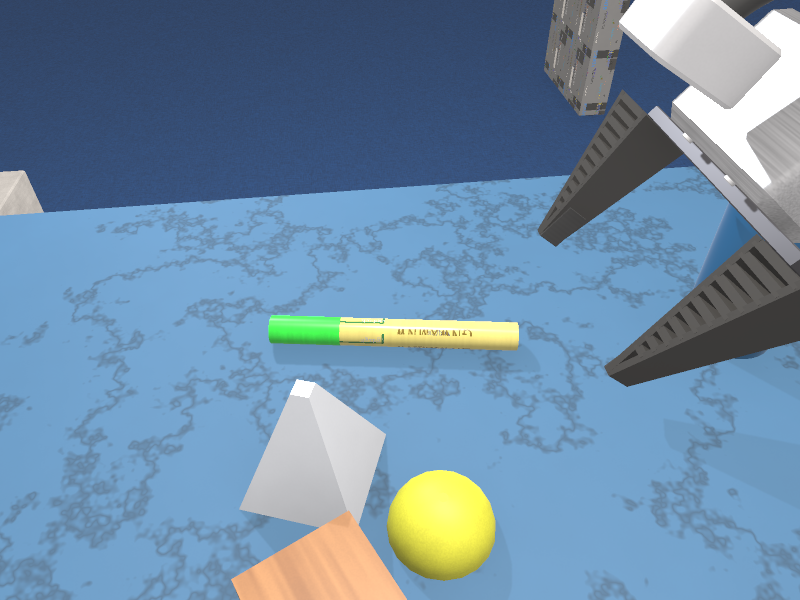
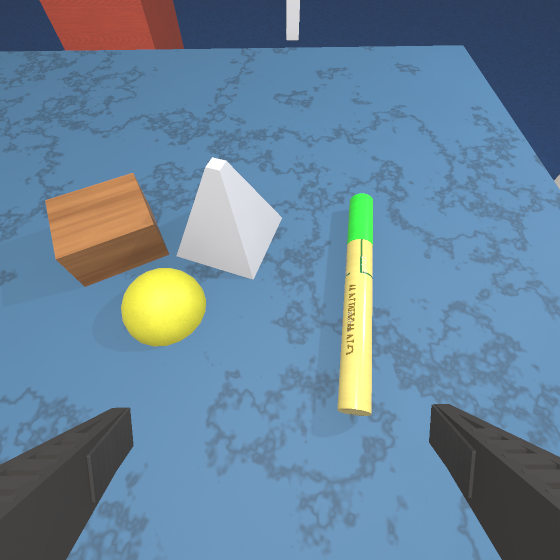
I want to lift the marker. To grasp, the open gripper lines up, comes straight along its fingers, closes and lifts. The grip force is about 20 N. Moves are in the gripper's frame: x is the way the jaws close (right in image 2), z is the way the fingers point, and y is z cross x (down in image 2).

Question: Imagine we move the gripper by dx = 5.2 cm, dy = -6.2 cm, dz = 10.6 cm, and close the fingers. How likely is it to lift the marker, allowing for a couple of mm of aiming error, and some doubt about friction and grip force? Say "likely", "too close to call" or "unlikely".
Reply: unlikely

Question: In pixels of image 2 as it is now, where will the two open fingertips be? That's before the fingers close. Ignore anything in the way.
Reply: (290, 223) and (440, 221)

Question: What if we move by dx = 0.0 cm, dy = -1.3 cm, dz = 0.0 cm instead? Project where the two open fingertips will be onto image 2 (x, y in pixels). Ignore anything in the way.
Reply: (128, 385) and (432, 381)

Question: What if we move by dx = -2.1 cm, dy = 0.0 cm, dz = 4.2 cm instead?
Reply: (128, 368) and (336, 366)

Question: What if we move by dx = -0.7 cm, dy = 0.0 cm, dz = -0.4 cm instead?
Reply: (101, 435) and (412, 432)

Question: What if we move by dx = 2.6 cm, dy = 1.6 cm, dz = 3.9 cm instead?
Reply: (237, 405) and (445, 403)

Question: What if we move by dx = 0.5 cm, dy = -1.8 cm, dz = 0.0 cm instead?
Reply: (144, 370) and (450, 366)

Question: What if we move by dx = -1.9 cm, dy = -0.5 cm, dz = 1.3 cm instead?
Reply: (94, 390) and (358, 387)

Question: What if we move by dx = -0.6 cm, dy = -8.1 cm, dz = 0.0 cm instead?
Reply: (86, 145) and (428, 142)

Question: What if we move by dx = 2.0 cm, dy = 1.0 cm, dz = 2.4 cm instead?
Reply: (215, 409) and (449, 407)
